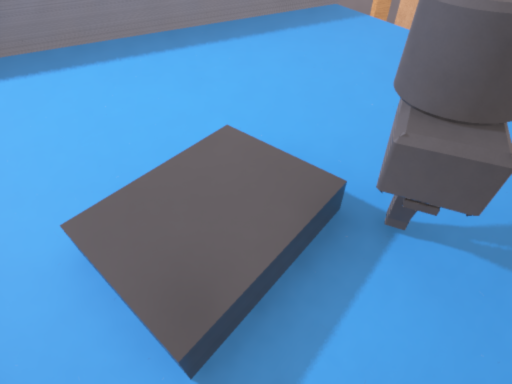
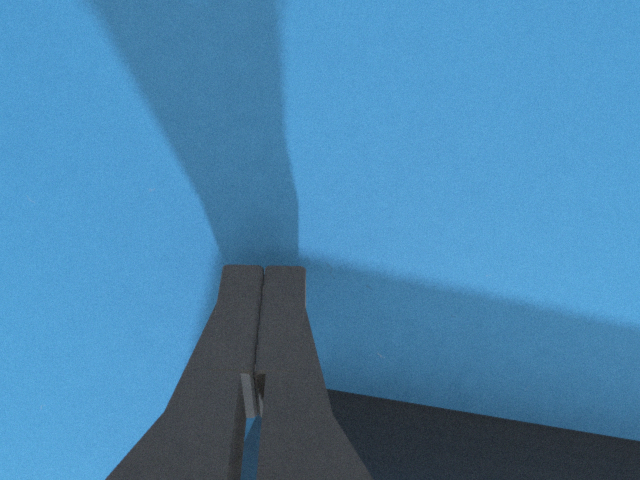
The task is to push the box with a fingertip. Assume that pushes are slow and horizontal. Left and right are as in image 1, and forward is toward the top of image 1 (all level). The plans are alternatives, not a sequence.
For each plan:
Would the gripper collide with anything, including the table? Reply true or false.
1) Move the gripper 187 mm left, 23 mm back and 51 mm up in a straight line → true
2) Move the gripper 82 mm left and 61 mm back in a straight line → false
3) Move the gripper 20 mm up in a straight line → false
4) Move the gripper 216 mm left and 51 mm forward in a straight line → true
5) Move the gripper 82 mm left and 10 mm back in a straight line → true
